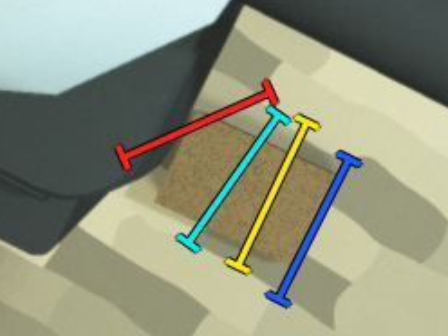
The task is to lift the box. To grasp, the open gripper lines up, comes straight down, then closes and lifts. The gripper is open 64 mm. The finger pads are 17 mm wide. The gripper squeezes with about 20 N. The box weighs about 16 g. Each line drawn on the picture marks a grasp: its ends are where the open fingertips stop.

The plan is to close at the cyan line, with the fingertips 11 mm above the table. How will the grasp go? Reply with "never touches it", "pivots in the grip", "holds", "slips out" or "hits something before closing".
holds
